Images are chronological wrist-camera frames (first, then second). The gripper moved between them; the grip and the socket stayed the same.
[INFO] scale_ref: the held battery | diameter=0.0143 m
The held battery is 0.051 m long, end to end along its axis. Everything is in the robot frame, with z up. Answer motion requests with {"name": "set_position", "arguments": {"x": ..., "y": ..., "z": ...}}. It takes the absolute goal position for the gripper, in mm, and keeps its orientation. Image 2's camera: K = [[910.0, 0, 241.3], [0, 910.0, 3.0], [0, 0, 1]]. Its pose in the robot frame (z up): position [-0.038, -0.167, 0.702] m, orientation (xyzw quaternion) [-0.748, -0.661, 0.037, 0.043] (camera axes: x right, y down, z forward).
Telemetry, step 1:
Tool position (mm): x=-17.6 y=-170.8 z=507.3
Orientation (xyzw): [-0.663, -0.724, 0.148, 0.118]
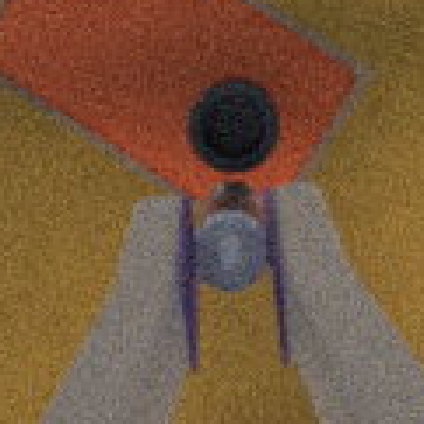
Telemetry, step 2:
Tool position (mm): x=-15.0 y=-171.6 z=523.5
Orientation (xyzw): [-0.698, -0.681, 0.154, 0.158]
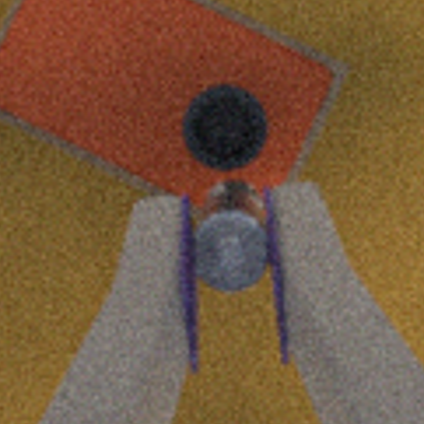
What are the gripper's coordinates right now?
x=-15.0 y=-171.6 z=523.5
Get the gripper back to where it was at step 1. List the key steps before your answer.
Now at x=-15.0 y=-171.6 z=523.5
Move by x=-2.6 y=0.8 z=-16.2
x: -15.0 - 2.6 = -17.6
y: -171.6 + 0.8 = -170.8
z: 523.5 - 16.2 = 507.3
Answer: {"name": "set_position", "arguments": {"x": -17.6, "y": -170.8, "z": 507.3}}
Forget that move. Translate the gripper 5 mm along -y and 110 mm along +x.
{"name": "set_position", "arguments": {"x": 95.0, "y": -176.6, "z": 523.5}}
